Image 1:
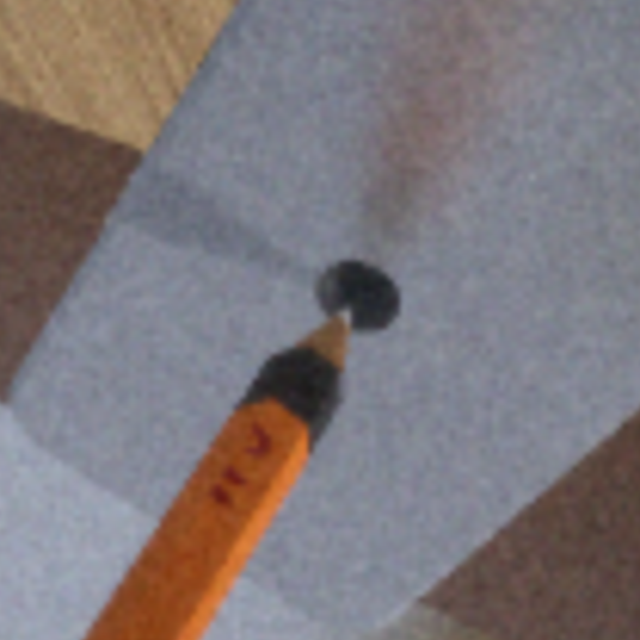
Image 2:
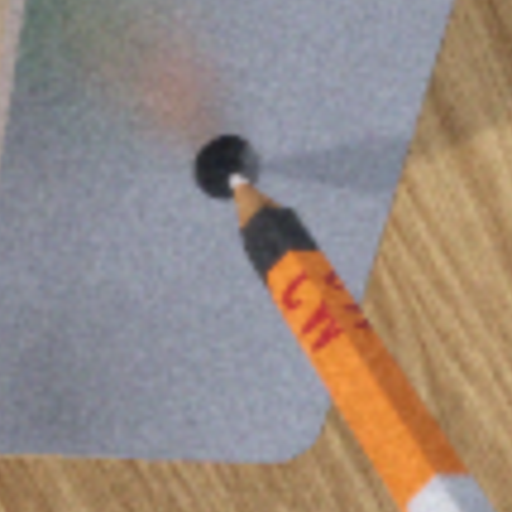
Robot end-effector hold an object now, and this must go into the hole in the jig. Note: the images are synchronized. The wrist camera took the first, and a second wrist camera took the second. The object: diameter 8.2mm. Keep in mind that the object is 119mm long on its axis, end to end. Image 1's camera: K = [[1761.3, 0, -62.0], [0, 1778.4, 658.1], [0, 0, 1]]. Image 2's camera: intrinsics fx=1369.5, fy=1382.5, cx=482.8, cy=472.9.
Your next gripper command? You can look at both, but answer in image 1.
Swing the object's tail end 4° to the right and 6° away from the viewer, pivoting on its leading end. Then push it straight in.

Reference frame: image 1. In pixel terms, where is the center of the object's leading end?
x=348, y=312

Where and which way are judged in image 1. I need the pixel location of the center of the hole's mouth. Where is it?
x=357, y=297

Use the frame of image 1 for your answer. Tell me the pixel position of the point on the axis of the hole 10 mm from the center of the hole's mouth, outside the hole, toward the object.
x=326, y=362

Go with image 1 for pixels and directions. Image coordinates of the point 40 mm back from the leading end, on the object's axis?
x=195, y=554

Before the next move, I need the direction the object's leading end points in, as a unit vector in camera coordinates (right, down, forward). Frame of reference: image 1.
[0.47, -0.64, 0.61]

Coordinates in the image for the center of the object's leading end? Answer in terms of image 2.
x=234, y=177

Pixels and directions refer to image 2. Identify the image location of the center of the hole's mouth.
x=227, y=168

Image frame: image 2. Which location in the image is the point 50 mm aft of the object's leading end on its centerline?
x=396, y=430

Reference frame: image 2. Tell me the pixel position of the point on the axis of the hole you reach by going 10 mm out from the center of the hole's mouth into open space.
x=249, y=203

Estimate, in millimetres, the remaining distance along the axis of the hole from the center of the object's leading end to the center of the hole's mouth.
2.5 mm

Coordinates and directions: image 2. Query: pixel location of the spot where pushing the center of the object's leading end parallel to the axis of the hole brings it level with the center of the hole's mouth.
x=229, y=168

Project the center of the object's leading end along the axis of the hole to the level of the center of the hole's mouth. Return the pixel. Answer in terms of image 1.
x=355, y=295

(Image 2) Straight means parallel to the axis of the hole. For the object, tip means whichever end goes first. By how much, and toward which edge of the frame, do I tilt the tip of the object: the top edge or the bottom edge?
7° toward the bottom edge

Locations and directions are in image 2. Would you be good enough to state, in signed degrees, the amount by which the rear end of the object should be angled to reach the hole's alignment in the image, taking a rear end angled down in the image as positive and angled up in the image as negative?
-7°
